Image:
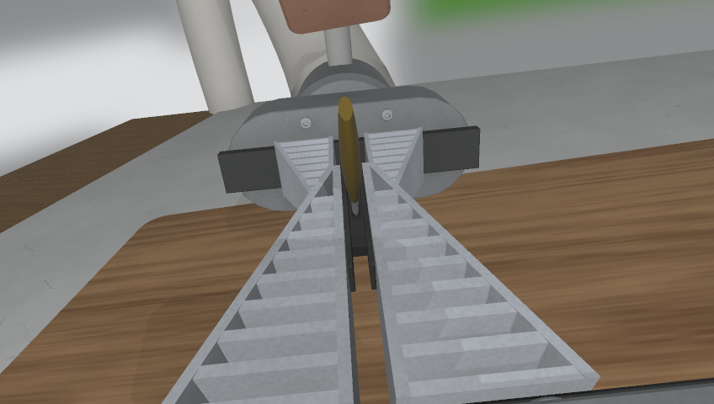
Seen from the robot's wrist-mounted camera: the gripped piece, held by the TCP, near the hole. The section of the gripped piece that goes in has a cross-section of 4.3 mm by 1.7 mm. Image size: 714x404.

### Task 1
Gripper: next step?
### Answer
It's lined up and straight, so push it straight in.
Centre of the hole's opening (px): (356, 211)
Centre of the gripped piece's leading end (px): (355, 207)
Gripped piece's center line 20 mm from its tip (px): (352, 175)
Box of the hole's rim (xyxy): [351, 202, 360, 219]
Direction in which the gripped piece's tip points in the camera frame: [0.03, 0.36, 0.93]
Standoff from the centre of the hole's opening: 2.7 mm
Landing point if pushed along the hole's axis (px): (355, 211)
